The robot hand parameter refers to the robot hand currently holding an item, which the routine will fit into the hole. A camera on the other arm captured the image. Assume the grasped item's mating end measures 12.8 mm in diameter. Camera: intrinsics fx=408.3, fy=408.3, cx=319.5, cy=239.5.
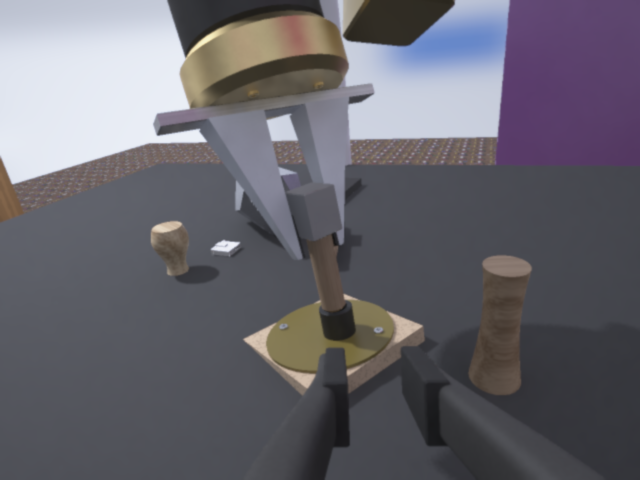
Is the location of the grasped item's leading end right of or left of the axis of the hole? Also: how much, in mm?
Left, 0.6 mm
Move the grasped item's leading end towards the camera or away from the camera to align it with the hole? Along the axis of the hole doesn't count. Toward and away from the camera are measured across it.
Away
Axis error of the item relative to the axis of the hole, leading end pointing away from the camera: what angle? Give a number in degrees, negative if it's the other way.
1.2
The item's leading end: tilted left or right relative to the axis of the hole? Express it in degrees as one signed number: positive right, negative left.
2.2
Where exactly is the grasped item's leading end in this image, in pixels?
[334, 307]
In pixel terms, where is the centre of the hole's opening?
[335, 306]
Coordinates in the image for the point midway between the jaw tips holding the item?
[319, 251]
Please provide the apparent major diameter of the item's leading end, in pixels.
16 px
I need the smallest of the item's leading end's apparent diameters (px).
8 px
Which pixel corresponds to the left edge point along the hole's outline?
[323, 308]
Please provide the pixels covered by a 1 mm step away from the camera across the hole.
0.9
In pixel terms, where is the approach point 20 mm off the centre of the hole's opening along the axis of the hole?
[329, 273]
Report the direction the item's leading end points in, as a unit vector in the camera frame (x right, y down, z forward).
[0.20, 0.92, 0.33]
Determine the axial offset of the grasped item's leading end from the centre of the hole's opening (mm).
2.3 mm
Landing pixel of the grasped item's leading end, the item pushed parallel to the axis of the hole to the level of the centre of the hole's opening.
[334, 311]
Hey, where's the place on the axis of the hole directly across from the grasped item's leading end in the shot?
[334, 302]
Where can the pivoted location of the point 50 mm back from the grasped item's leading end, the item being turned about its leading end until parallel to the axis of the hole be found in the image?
[318, 218]
